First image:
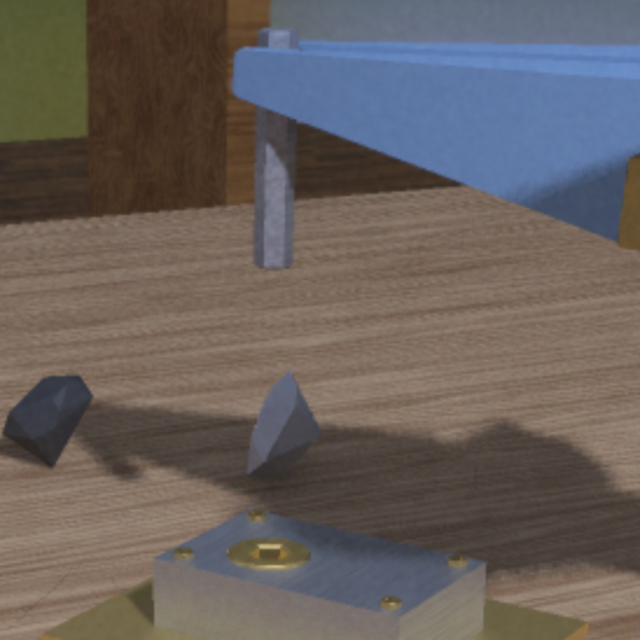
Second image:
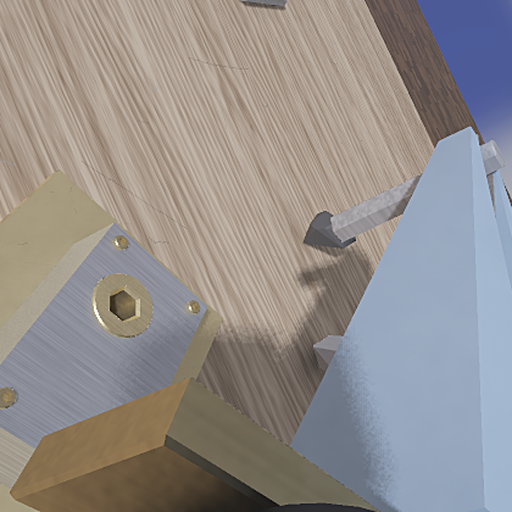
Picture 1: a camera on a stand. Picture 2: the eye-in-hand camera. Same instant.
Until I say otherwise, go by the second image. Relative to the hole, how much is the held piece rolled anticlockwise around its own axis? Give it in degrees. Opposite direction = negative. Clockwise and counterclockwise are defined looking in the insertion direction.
3
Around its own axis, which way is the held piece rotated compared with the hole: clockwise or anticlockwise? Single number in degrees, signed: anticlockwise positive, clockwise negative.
3
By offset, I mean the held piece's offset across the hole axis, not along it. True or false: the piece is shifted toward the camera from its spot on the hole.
False
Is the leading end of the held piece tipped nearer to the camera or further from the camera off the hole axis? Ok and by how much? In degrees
0°
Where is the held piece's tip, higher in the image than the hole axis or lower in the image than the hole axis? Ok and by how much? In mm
lower, 8 mm
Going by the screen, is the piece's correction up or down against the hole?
The correction is up on the screen.
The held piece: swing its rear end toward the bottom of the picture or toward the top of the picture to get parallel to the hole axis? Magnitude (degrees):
up, 1°
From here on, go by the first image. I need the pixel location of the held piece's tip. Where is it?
(272, 266)
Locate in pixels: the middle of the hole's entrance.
(268, 551)
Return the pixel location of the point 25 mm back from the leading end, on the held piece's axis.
(275, 165)
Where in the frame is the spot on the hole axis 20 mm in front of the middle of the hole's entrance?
(270, 477)
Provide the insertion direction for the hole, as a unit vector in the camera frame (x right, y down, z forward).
[-0.02, 0.93, 0.38]
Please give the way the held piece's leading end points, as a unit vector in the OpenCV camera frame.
[-0.03, 0.93, 0.36]
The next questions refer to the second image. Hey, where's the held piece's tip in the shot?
(338, 228)
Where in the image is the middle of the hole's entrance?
(125, 304)
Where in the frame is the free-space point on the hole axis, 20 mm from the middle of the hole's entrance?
(174, 279)
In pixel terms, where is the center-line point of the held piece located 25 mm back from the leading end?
(405, 197)
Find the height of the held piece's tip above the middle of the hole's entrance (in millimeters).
70 mm
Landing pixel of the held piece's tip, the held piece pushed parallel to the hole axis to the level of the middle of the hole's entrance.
(168, 311)
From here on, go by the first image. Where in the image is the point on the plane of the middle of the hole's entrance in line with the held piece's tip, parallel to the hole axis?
(268, 529)
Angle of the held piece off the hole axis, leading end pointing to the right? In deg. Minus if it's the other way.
0
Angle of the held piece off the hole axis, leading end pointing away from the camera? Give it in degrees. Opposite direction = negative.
-1
